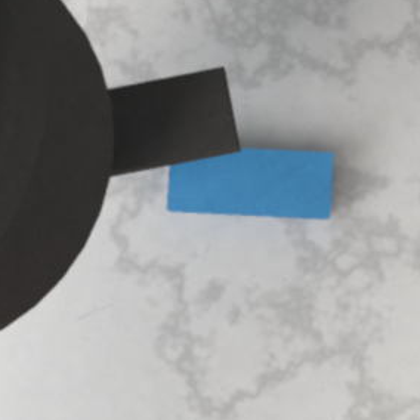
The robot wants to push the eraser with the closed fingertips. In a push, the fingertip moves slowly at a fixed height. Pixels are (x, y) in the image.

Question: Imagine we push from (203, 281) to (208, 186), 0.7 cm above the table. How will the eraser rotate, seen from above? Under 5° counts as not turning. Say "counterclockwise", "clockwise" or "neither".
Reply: clockwise
